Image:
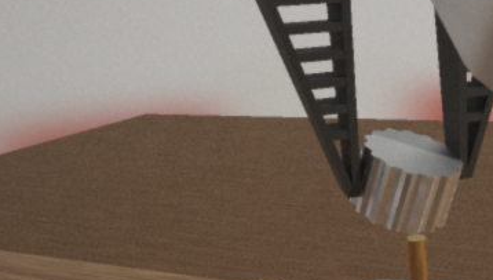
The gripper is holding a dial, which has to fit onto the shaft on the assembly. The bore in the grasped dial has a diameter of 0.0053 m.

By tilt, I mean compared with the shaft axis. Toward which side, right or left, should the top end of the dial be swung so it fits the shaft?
left
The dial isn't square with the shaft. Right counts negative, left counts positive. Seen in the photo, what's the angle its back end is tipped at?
-18°
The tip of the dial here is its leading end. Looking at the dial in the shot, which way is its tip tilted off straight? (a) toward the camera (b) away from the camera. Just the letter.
b
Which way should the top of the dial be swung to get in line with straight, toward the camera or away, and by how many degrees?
Away from the camera, 10°
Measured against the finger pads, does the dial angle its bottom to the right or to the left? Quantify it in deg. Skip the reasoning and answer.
Left, 14 degrees
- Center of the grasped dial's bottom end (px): [398, 206]
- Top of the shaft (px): [416, 237]
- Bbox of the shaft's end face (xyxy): [406, 234, 425, 241]
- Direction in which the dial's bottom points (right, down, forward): [-0.26, 0.91, 0.34]
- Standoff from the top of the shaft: 9 mm
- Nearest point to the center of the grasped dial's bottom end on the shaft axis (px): [414, 204]
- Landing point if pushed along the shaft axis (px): [400, 239]
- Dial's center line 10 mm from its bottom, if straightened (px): [395, 169]
